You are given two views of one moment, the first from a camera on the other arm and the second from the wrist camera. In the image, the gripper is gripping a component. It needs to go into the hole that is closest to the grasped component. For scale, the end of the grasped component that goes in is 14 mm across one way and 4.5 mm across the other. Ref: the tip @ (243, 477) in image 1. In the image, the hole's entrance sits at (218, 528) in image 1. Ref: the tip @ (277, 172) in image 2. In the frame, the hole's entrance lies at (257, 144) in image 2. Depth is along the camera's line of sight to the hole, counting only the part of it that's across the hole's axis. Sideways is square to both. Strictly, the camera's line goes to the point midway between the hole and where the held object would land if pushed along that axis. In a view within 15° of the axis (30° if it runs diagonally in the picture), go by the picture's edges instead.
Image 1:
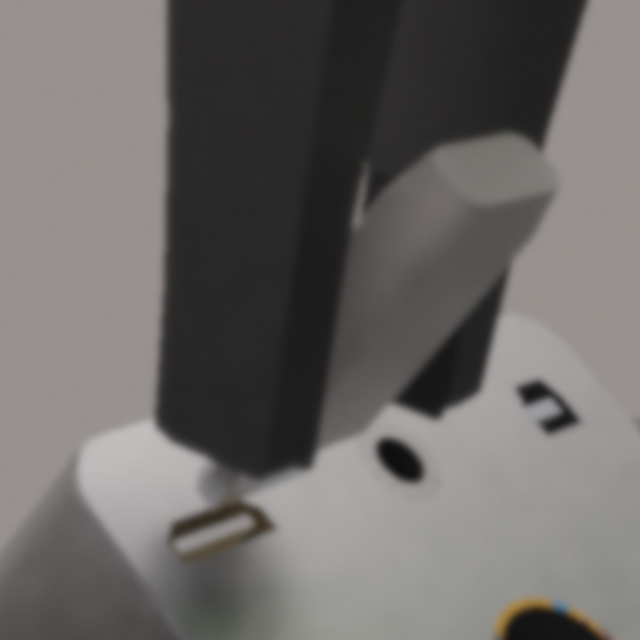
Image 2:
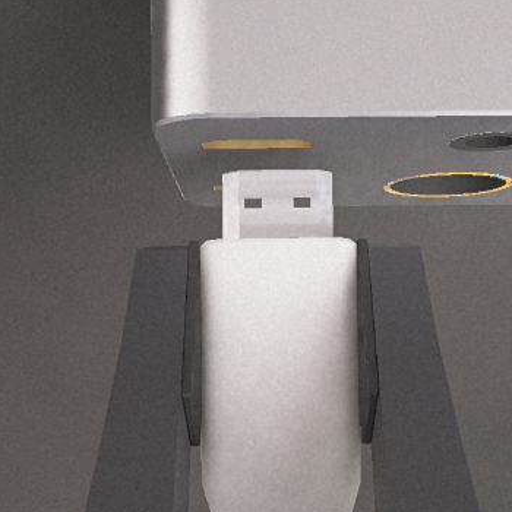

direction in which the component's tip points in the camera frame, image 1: [-0.57, 0.65, 0.50]
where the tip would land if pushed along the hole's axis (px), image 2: (276, 139)
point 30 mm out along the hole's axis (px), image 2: (259, 373)
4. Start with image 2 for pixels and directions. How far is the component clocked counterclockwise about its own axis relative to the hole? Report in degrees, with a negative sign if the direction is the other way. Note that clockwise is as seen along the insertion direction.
1.0
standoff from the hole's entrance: 4.4 mm
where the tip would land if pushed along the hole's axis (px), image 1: (221, 503)
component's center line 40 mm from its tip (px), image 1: (466, 207)
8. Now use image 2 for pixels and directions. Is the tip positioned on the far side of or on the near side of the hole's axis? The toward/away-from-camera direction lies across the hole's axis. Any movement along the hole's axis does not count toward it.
near side
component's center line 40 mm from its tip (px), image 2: (281, 487)
